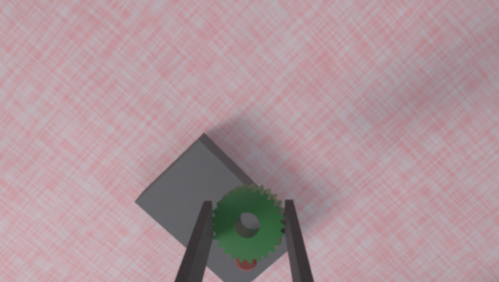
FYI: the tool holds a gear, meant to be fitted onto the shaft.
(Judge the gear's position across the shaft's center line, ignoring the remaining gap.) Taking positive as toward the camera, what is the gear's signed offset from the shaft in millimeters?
+33.4 mm
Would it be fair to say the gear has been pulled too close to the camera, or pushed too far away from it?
pulled
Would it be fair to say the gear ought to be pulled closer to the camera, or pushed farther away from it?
pushed
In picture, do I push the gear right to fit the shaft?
No
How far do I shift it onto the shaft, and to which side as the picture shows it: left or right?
3.0 mm to the left
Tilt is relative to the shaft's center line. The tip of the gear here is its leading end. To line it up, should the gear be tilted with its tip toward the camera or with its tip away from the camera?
Tilt it 12° with its tip toward the camera.
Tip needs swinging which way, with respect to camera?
Toward the camera.
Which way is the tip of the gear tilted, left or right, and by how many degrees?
Right, 9 degrees
